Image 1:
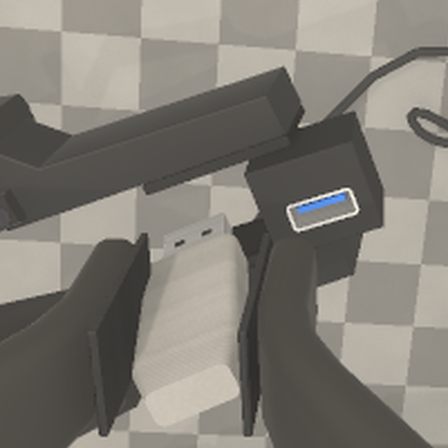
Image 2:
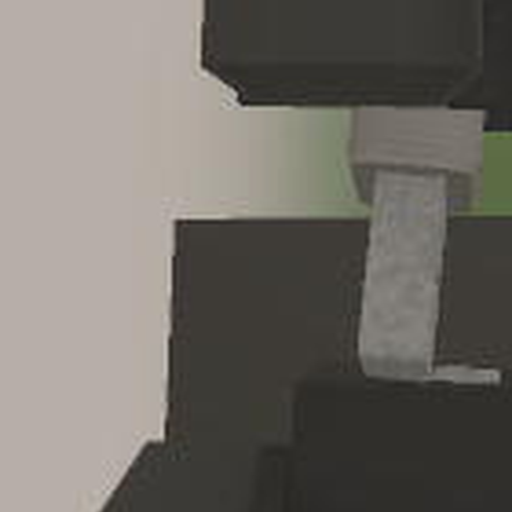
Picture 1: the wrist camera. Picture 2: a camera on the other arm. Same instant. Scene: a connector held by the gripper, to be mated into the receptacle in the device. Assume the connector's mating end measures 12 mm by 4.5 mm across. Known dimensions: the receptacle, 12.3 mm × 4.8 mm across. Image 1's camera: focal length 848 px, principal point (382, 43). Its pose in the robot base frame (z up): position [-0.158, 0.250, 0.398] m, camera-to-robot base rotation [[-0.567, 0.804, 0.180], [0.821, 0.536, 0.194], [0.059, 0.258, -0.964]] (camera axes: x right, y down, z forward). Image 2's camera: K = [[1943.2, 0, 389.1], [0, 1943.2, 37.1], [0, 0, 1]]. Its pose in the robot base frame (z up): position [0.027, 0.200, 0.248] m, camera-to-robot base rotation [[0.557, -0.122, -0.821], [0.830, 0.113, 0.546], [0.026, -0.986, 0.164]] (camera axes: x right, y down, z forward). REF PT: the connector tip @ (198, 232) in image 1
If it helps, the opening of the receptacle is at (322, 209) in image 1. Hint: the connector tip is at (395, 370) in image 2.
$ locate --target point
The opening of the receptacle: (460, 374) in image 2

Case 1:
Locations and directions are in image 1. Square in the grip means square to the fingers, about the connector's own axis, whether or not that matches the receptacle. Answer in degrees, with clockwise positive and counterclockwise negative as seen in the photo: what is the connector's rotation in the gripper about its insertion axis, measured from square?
-19.1°
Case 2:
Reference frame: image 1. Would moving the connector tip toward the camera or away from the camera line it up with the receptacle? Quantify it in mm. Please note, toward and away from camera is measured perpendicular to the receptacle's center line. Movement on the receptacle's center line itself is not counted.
10.3 mm toward
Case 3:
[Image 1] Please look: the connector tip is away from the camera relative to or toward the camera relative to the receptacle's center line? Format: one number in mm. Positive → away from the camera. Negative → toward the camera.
10.3
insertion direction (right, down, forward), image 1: [0.00, -0.29, 0.96]
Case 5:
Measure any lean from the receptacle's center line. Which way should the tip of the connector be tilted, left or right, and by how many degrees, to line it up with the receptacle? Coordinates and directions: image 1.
Right, 10.2 degrees
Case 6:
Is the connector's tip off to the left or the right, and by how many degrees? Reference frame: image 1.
The left, 10.2°
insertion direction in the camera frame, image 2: [-0.04, 0.99, -0.10]
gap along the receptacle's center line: 1.9 mm
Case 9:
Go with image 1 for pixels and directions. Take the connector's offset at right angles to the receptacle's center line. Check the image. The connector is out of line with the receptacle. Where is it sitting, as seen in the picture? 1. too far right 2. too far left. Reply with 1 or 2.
2
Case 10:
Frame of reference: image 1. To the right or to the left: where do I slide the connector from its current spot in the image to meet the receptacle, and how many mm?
To the right, 21.7 mm
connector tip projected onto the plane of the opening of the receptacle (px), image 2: (394, 399)
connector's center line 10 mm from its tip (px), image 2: (410, 219)
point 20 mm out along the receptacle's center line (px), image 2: (468, 115)
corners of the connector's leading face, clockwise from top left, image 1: (164, 234), (223, 211), (232, 230), (174, 253)
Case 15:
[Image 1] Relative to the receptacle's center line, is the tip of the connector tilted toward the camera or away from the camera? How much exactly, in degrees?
3.0° away
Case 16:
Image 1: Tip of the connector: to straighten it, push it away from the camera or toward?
Toward
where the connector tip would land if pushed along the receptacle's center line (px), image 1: (200, 227)
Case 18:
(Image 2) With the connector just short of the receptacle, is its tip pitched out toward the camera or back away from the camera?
Out toward the camera
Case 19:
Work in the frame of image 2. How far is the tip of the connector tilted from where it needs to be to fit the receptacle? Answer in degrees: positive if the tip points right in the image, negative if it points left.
-3.6°
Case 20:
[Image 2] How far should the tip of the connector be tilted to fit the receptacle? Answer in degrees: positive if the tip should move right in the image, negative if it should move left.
+3.6°
